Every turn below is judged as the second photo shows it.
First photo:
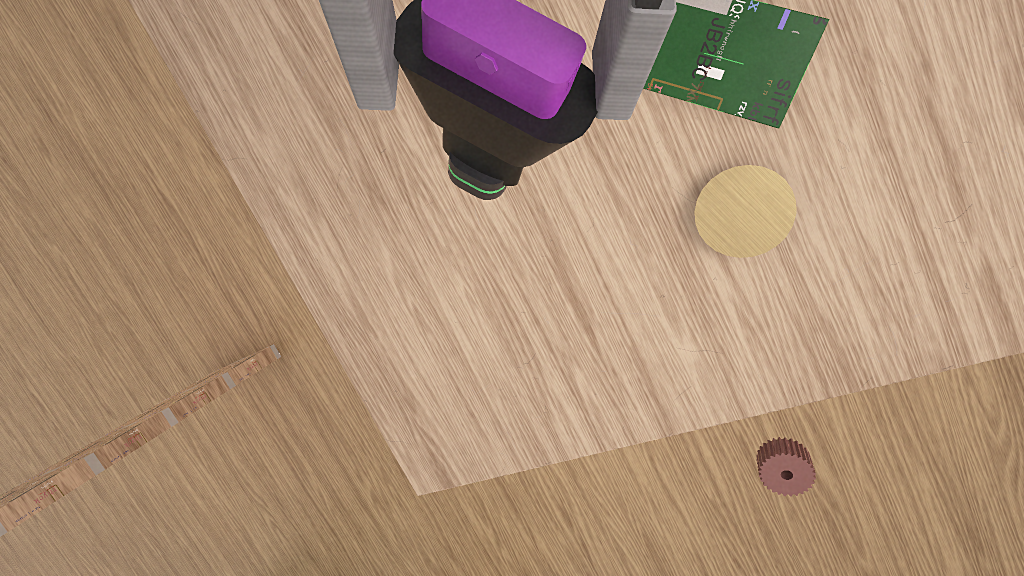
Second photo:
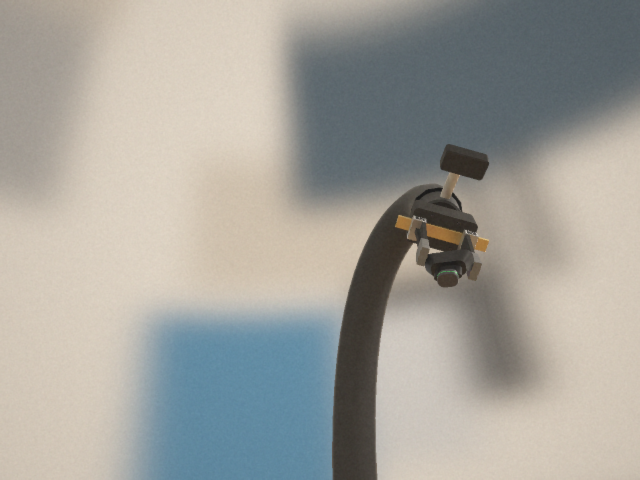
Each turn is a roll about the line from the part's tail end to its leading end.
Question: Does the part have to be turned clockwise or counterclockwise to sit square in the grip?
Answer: Clockwise
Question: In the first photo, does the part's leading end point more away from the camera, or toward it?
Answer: Away
